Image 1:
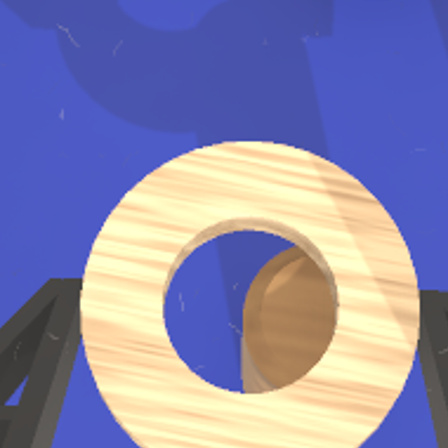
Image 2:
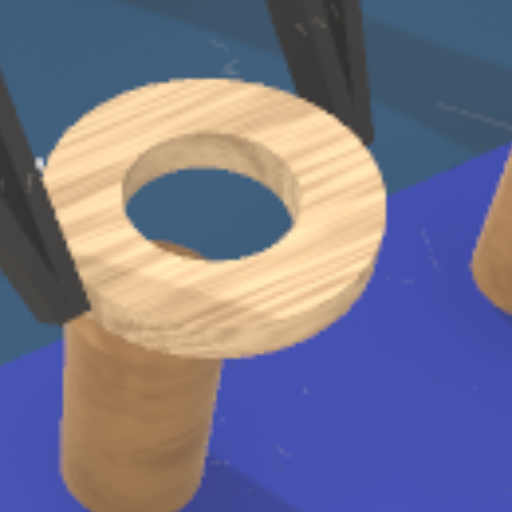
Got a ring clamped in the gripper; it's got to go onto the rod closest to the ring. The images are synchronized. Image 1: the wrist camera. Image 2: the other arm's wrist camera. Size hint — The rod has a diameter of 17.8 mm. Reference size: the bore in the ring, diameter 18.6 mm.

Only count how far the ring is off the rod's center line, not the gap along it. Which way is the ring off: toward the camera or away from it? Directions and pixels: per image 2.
Away from the camera, 6.4 mm.
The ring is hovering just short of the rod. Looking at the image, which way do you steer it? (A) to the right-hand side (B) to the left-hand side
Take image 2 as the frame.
B
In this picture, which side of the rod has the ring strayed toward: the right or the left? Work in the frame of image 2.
It has strayed toward the right.
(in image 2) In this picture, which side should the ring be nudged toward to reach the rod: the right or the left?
It should be nudged toward the left.
